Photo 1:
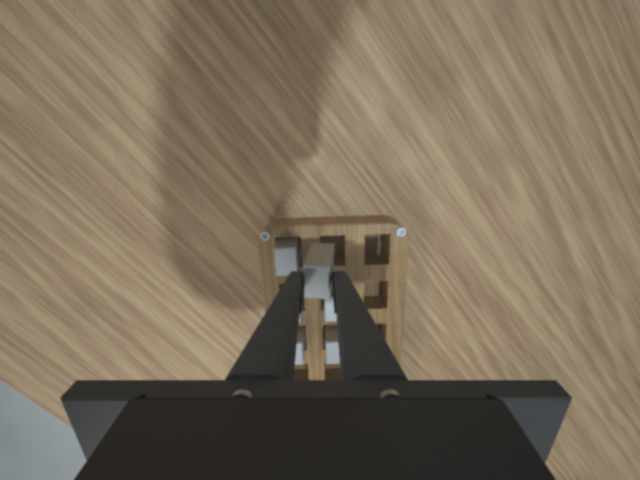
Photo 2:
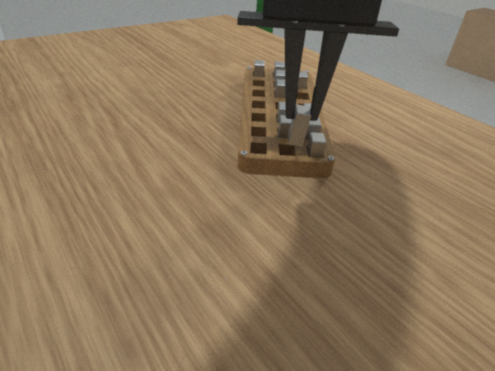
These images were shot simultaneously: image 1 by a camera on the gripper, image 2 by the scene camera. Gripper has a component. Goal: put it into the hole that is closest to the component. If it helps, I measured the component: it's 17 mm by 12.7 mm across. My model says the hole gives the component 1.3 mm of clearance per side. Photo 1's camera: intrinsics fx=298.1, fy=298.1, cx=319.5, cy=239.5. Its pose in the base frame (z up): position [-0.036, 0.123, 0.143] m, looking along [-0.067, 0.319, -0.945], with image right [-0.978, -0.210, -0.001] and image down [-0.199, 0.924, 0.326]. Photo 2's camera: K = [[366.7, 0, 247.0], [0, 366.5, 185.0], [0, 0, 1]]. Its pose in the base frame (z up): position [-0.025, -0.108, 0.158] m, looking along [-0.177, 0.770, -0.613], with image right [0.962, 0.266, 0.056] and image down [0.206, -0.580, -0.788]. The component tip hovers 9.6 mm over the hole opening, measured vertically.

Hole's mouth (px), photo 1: (332, 251)
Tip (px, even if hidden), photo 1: (323, 256)
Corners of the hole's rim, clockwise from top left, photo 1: (319, 235), (345, 235), (345, 265), (320, 266)
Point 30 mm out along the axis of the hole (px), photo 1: (335, 272)
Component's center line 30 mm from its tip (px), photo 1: (317, 281)
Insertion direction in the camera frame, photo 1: [0.00, -0.33, 0.95]
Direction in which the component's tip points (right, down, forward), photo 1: [0.10, -0.33, 0.94]
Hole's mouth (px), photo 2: (286, 149)
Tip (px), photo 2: (294, 141)
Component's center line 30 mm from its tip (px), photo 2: (302, 112)
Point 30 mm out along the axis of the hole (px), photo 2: (291, 121)
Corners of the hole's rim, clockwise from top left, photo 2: (278, 143), (294, 144), (296, 156), (279, 155)
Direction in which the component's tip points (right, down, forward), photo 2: [-0.16, 0.78, 0.60]
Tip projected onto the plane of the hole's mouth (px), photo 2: (293, 150)
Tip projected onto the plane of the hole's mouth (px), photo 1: (323, 250)
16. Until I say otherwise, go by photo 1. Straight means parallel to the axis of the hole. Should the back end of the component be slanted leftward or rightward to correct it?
It should be slanted rightward.
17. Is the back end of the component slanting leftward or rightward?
It slants leftward.
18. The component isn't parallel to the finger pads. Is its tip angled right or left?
Right
